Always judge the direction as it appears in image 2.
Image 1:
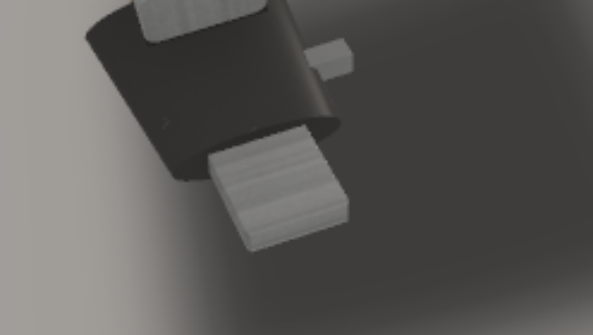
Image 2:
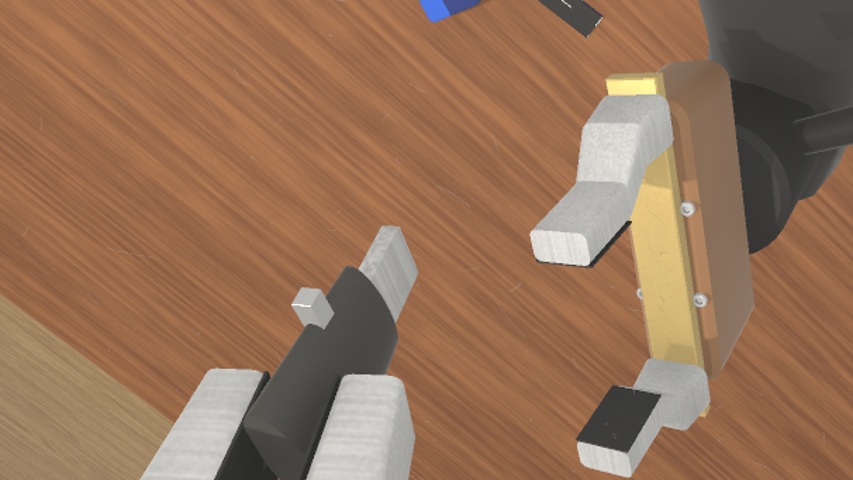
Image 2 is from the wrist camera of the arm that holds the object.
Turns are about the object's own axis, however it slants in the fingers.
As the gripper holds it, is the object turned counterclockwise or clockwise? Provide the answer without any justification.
Counterclockwise
